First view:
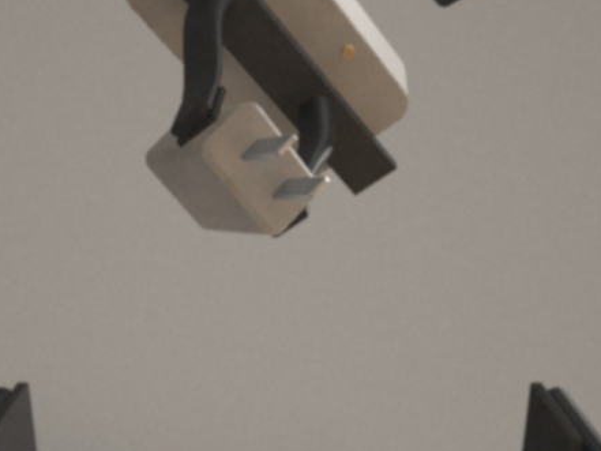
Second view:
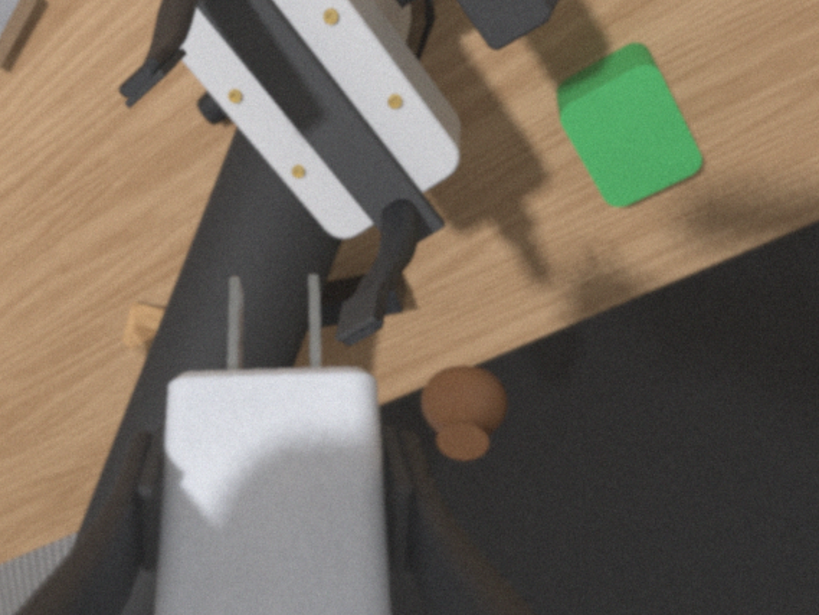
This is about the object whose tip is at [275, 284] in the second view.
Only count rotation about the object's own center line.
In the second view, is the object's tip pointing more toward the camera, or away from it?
away
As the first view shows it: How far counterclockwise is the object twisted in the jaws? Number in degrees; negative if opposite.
-4
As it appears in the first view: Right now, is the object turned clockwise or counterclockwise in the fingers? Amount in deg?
clockwise, 4°
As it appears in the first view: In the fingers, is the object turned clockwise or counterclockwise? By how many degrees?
clockwise, 4°
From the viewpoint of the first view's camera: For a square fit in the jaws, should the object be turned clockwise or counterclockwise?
counterclockwise
